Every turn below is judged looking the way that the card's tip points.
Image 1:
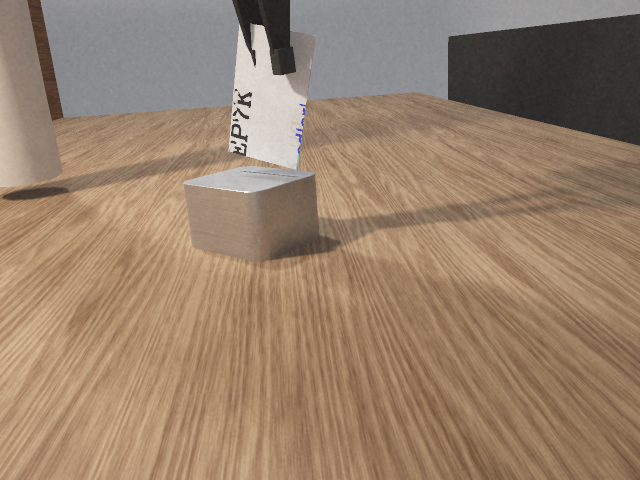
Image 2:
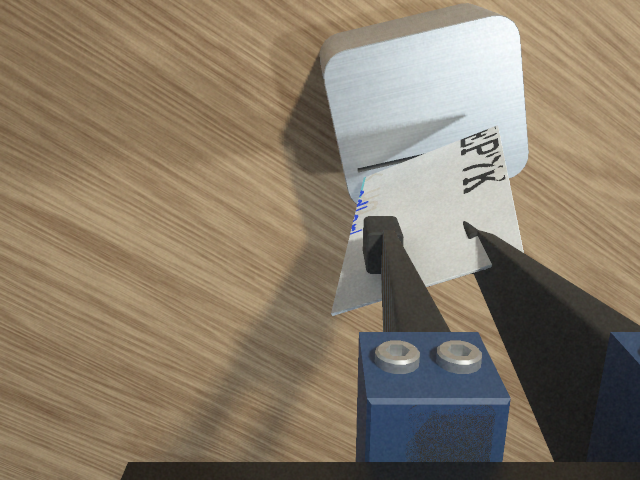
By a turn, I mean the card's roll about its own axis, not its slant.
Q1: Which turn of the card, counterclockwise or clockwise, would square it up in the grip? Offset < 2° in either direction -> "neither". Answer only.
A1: Clockwise
